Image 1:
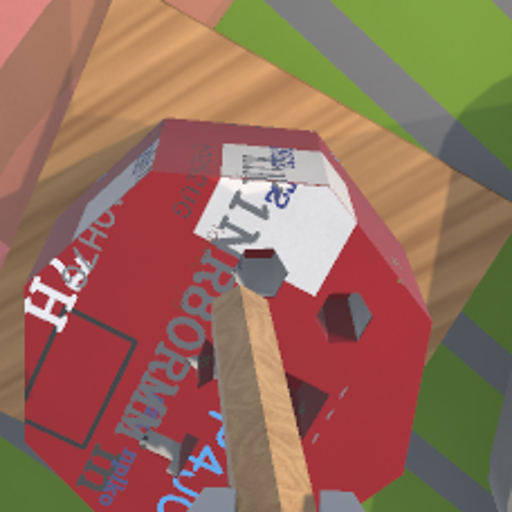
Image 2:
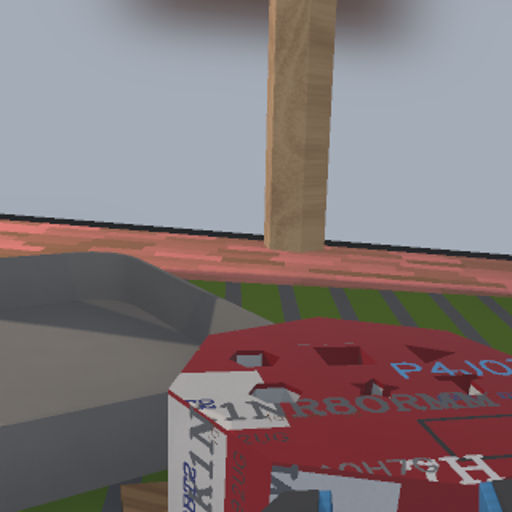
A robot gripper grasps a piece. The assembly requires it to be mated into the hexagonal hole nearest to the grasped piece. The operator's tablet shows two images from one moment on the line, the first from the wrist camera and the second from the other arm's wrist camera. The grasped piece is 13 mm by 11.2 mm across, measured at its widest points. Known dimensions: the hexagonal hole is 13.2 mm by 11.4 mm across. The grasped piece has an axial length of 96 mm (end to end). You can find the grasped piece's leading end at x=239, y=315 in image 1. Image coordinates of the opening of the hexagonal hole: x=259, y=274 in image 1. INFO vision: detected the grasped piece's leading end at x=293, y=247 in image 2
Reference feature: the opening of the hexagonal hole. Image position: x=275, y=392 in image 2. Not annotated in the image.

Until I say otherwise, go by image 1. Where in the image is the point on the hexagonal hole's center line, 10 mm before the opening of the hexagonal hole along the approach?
x=260, y=287

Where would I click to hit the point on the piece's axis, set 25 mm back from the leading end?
x=247, y=361

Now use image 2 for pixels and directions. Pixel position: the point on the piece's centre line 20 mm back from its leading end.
x=297, y=144

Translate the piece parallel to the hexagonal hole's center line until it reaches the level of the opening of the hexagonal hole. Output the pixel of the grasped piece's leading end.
x=282, y=401

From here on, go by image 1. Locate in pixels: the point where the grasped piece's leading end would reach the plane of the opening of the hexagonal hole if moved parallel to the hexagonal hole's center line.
x=239, y=264

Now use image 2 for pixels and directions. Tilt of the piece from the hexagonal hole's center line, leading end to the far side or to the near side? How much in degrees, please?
3° to the near side

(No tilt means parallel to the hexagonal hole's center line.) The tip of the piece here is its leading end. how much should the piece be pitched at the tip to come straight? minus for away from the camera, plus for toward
-3°

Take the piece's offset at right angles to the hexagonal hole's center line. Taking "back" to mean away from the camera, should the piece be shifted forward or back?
back

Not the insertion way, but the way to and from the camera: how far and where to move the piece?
4.8 mm farther from the camera

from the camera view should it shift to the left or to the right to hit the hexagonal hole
to the left

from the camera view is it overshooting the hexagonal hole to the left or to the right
to the right

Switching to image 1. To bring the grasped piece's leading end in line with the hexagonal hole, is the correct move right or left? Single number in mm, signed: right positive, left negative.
4.6
